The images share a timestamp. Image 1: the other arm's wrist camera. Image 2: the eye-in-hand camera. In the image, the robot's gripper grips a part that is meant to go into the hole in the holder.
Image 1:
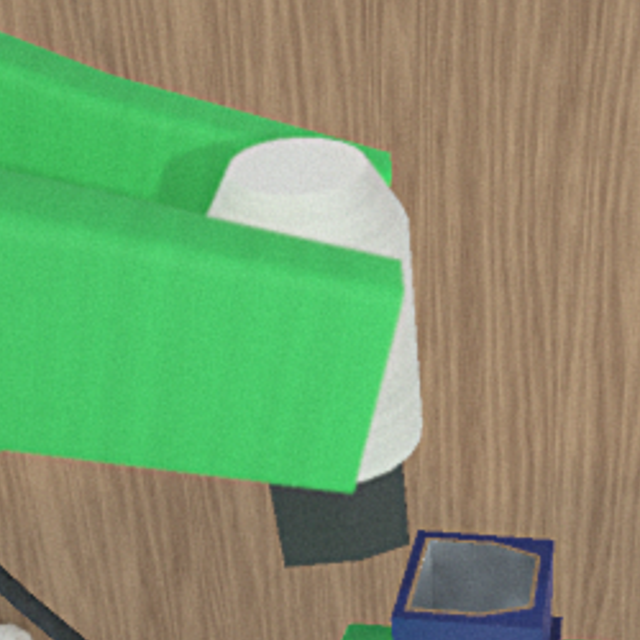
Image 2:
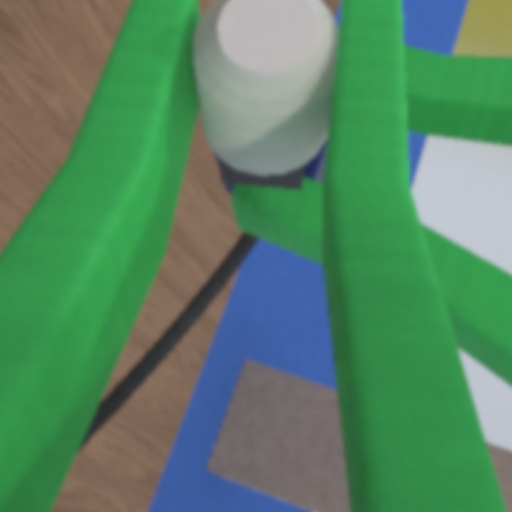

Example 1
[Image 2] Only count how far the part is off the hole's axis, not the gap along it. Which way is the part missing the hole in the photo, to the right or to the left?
It's missing it to the left.
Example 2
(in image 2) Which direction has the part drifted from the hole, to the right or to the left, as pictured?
It has drifted to the left.
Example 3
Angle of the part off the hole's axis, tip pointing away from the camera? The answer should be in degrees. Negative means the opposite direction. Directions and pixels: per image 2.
1.6
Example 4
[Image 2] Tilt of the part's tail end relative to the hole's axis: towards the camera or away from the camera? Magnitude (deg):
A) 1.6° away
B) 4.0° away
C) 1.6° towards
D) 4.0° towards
C
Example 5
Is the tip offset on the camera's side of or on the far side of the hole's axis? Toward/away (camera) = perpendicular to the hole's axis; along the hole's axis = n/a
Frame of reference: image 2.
Camera's side
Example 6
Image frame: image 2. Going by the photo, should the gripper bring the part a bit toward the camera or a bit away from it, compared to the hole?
A bit away from the camera, 15.1 mm.
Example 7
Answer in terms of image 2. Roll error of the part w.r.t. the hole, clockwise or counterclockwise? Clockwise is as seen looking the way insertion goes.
Counterclockwise
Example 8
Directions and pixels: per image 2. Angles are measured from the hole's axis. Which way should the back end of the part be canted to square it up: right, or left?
It should be canted left.
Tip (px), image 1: [347, 525]
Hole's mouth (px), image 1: [476, 576]
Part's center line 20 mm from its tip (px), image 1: [329, 391]
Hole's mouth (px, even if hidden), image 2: [277, 80]
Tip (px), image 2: [267, 143]
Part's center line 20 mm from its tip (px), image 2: [267, 99]
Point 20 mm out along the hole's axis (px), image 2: [270, 33]
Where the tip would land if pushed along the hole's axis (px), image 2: [271, 164]
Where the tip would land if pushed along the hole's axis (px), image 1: [355, 590]
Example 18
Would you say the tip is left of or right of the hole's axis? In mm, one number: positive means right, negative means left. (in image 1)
-15.5
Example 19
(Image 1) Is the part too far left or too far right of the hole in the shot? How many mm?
Left, 15.5 mm
